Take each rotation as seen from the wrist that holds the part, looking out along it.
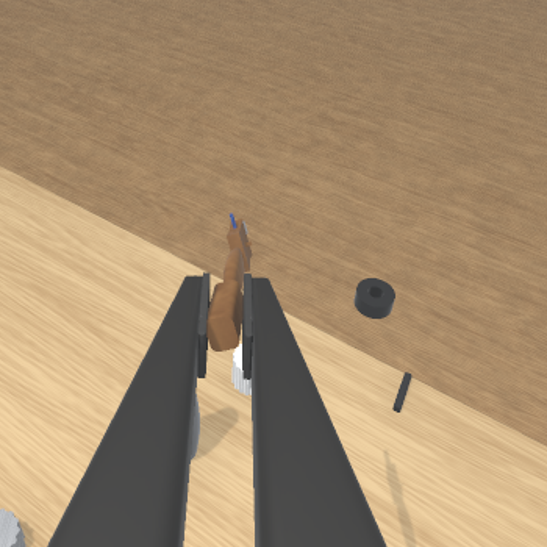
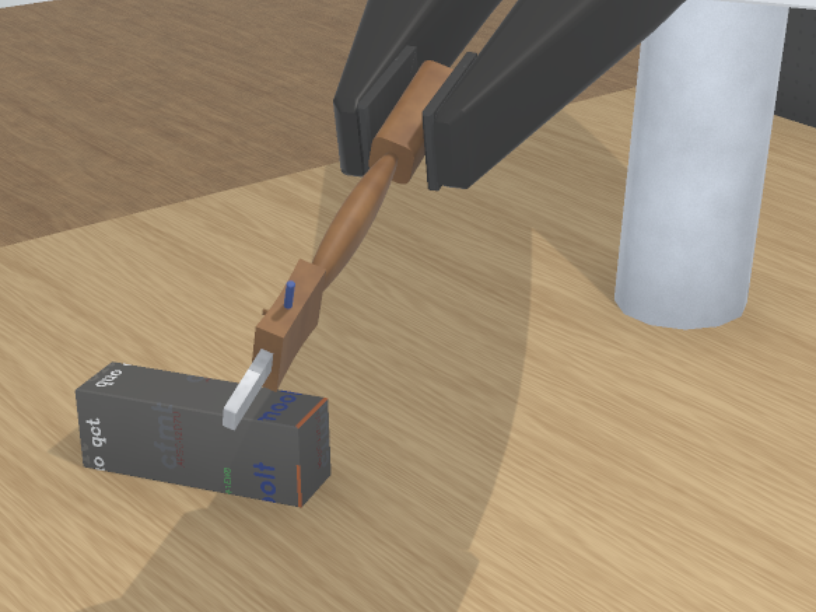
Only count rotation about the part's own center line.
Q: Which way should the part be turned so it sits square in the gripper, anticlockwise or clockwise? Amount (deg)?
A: clockwise, 18°

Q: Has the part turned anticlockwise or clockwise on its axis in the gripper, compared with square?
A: anticlockwise
